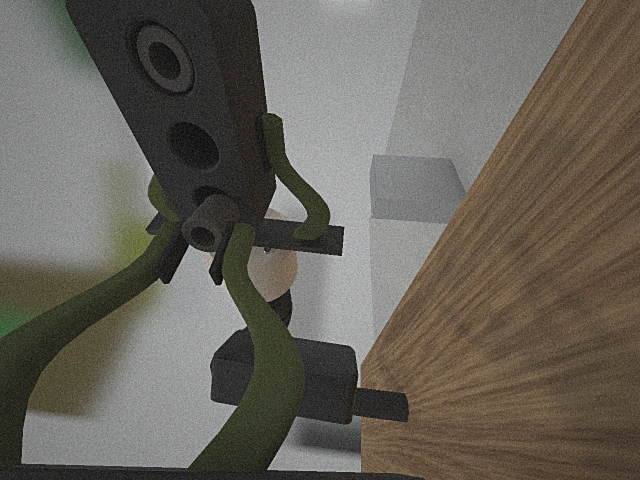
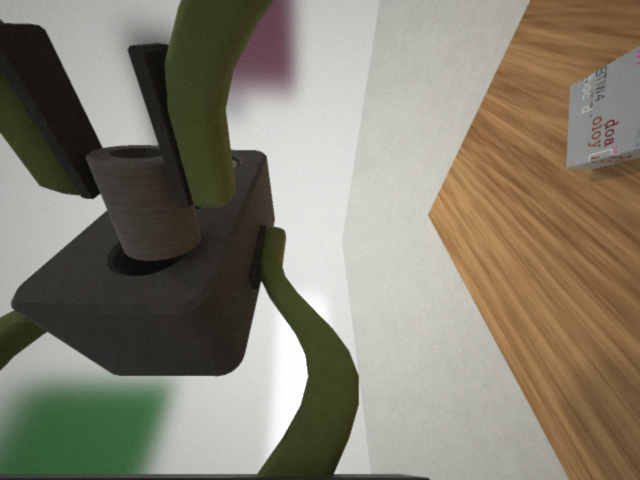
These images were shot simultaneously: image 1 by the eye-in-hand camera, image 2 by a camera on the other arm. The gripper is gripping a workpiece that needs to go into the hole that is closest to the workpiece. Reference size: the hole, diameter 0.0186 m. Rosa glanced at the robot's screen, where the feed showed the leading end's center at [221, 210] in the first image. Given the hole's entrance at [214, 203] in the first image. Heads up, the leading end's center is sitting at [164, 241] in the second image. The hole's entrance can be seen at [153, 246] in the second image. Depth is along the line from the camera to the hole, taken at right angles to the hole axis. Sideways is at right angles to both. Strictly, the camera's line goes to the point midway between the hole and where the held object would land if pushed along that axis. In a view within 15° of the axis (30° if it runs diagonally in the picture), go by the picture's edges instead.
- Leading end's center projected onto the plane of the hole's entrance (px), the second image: [169, 249]
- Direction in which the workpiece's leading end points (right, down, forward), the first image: [0.03, -0.61, 0.79]
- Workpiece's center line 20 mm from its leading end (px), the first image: [203, 235]
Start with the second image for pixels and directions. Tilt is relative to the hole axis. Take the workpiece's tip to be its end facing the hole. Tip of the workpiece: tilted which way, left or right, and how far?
10° to the left
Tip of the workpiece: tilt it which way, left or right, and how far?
10° to the right
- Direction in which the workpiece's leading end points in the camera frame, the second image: [-0.10, 0.84, 0.53]
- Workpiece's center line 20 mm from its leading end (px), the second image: [140, 157]
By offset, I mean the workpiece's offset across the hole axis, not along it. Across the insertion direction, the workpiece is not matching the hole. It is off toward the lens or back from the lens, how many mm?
Toward the lens, 3.8 mm.
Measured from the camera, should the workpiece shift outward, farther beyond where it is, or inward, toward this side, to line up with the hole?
Outward
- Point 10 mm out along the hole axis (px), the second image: [134, 214]
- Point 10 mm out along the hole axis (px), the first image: [204, 217]
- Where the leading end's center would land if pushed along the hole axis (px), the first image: [224, 206]
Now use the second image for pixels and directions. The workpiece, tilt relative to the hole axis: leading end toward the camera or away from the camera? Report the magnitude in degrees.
Toward, 4 degrees
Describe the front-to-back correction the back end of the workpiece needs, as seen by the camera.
Leaning toward the camera
